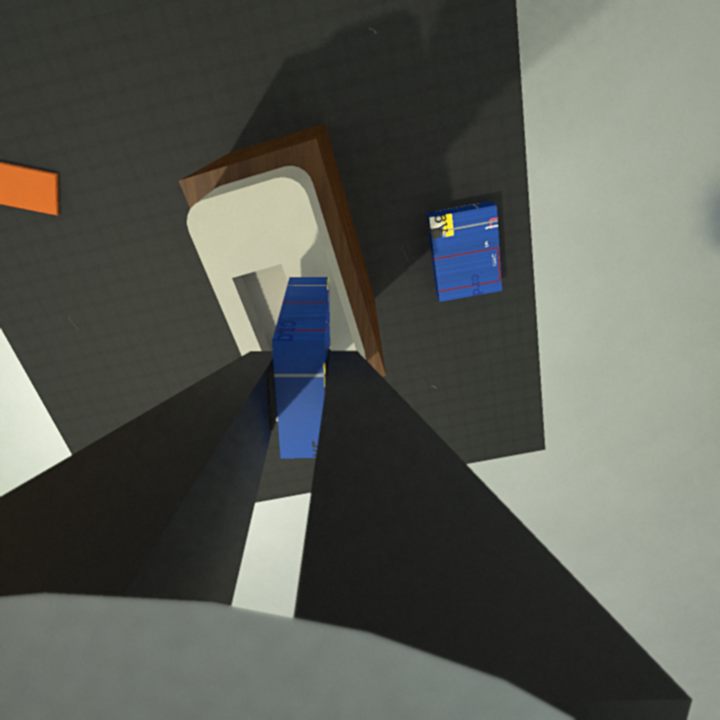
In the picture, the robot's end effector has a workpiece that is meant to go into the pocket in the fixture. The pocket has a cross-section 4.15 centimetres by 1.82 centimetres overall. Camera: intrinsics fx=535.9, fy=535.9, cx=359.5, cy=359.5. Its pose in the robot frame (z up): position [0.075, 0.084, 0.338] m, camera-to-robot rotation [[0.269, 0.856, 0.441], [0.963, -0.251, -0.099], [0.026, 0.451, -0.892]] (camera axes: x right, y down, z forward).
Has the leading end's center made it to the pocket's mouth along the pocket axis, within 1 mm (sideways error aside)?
no
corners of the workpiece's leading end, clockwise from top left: (289, 277), (329, 277), (330, 373), (294, 373)
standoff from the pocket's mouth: 8.0 mm
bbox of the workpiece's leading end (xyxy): [289, 277, 330, 373]
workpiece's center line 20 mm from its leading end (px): (307, 353)
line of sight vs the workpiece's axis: 24°
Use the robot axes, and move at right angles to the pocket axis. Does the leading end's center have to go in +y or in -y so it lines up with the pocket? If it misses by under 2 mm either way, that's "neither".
-y
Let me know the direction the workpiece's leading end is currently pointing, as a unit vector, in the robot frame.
[-0.01, 0.00, -1.00]
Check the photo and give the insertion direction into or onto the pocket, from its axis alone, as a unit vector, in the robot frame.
[0.00, 0.00, -1.00]
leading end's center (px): (311, 327)
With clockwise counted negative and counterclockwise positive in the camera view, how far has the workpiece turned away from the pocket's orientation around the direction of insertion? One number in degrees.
-16°
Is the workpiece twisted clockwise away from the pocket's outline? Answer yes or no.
Yes
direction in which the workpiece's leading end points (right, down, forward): [-0.03, -0.46, 0.89]
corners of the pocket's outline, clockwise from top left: (231, 277), (281, 263), (318, 366), (272, 378)
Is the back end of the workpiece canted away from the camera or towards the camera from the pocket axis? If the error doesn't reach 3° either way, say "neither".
neither
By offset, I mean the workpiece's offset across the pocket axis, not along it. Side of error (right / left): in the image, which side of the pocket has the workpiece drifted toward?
Right
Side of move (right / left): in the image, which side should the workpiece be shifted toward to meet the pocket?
Left
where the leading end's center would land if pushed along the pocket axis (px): (312, 318)
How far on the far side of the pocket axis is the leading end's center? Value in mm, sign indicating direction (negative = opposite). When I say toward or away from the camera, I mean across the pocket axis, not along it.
-5.2
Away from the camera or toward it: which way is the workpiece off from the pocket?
toward
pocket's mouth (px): (276, 324)
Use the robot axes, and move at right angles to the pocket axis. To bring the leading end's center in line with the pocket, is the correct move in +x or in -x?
-x
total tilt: 1°
